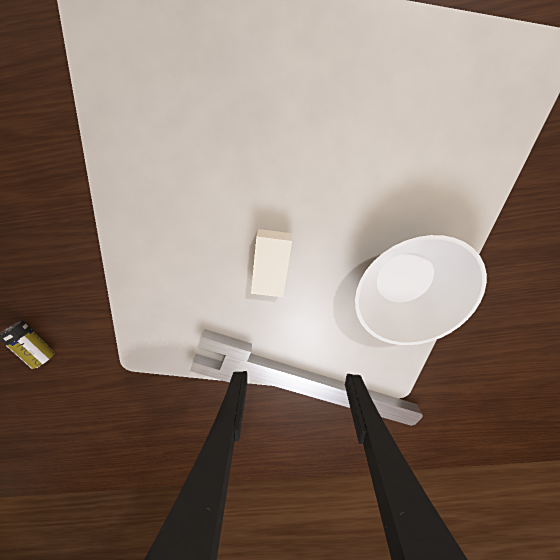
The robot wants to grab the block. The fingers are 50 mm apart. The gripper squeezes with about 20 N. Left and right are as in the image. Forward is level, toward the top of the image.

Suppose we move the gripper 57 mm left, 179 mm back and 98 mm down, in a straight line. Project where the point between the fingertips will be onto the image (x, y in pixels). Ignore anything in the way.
(236, 425)

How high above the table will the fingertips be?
55 mm

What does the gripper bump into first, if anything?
Nothing
